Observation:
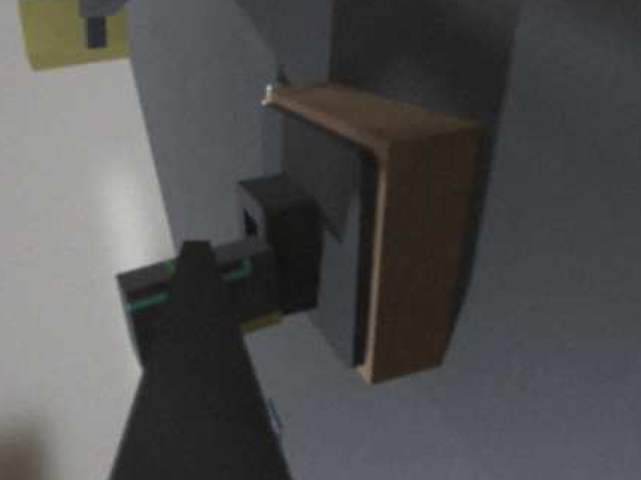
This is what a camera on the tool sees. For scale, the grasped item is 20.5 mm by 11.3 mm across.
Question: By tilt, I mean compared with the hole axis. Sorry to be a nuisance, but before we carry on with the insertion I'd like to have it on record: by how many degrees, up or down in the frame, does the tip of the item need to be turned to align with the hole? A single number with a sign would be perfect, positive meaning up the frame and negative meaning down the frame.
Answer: -4°
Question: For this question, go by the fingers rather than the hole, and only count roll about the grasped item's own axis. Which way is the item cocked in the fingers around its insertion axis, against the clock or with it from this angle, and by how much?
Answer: Against the clock, 21°
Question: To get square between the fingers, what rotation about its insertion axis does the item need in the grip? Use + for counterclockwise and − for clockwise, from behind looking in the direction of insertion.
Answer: -21°
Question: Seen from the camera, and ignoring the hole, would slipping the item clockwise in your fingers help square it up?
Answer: Yes
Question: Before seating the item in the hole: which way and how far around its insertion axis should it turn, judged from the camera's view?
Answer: clockwise 6°
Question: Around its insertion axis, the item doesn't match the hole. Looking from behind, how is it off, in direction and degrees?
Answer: Counter-clockwise by 6°
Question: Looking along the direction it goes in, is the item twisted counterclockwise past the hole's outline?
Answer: Yes.
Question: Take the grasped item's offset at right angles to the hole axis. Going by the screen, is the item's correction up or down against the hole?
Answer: The correction is up on the screen.
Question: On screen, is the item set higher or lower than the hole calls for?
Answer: lower
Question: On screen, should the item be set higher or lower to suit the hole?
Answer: higher
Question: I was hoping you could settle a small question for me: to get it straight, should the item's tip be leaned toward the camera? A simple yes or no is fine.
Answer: Yes
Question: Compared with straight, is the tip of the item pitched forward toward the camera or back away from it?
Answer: The tip is pitched back away from the camera.
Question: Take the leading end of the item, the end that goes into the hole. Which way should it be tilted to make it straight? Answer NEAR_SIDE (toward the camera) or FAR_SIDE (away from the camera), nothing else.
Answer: NEAR_SIDE
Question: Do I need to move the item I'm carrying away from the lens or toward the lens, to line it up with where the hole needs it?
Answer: I need to move it away from the lens.
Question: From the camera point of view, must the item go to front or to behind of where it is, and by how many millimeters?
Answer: To behind, 12.0 mm
